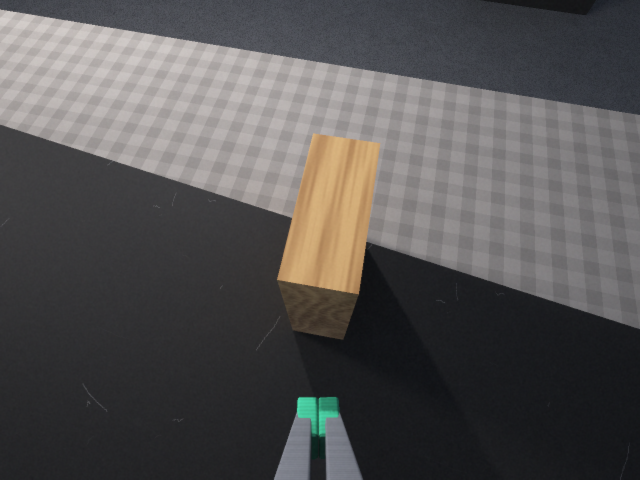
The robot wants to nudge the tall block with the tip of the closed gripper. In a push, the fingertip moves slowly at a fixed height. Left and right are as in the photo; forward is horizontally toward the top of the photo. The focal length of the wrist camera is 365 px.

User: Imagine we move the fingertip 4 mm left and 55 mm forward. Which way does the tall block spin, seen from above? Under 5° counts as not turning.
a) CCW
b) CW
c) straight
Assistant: b
